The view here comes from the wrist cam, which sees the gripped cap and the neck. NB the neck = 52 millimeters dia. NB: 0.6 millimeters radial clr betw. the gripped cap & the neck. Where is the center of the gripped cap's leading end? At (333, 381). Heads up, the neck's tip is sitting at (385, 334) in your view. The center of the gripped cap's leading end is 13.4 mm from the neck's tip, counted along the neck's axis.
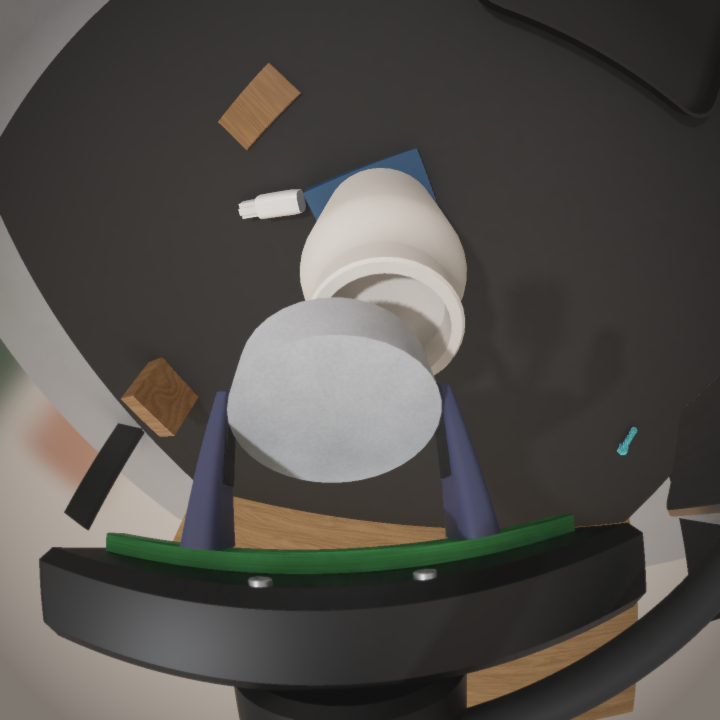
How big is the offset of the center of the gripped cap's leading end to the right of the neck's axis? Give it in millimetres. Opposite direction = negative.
-15.2

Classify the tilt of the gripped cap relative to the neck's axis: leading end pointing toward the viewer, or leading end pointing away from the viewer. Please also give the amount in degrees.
2° away

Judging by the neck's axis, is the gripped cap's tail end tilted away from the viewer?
no

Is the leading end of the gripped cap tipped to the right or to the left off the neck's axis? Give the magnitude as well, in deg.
7° left

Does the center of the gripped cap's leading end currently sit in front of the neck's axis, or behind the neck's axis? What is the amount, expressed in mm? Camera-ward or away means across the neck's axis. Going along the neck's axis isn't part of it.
9.8 mm behind

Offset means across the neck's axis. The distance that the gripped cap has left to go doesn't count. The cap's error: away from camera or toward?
Away from the camera.
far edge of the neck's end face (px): (378, 389)
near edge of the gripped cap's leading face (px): (334, 296)
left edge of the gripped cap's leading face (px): (240, 382)
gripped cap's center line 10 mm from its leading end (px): (334, 405)
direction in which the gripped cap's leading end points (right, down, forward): [-0.08, -0.61, 0.79]
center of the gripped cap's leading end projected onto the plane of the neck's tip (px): (337, 354)
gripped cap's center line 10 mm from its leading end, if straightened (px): (329, 405)
